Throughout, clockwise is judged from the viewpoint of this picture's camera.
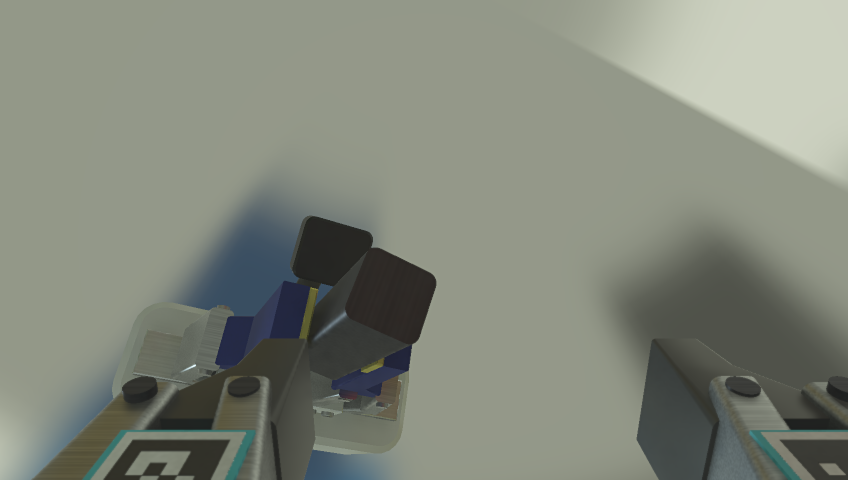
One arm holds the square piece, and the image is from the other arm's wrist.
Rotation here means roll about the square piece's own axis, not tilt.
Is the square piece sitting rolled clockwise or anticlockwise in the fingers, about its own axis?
Clockwise
